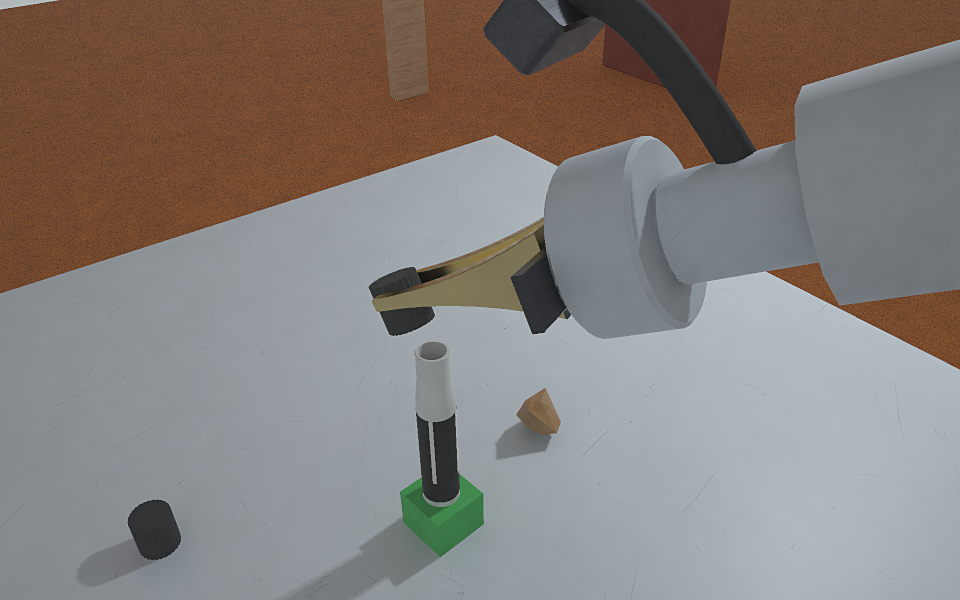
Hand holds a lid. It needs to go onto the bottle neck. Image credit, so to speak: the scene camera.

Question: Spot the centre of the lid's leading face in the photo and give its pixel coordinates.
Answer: (412, 324)
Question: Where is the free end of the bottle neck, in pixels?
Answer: (432, 350)
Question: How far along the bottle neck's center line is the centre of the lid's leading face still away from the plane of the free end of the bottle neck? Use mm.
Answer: 23 mm
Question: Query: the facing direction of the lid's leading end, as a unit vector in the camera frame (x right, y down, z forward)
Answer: [0.36, 0.89, 0.26]
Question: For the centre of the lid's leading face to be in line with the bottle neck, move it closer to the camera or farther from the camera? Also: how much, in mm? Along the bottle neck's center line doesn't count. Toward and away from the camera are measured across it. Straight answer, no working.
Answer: farther, 6 mm
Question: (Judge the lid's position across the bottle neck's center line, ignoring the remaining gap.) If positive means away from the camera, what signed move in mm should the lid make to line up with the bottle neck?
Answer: +6 mm
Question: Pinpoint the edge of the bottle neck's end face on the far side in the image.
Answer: (431, 339)
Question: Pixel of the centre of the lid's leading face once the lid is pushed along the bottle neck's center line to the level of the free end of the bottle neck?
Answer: (415, 359)
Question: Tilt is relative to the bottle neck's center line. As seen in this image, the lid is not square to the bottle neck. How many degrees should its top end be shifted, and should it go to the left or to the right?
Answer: 18 degrees, to the right
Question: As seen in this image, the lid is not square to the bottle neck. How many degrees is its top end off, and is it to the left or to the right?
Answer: 18 degrees, to the left
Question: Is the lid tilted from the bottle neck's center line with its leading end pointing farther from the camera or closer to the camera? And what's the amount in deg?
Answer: closer, 21 degrees
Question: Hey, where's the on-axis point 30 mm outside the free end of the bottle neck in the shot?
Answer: (429, 303)
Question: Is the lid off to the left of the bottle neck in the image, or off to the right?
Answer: It's off to the left.
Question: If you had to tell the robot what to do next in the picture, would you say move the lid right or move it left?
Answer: I'd say move it right.
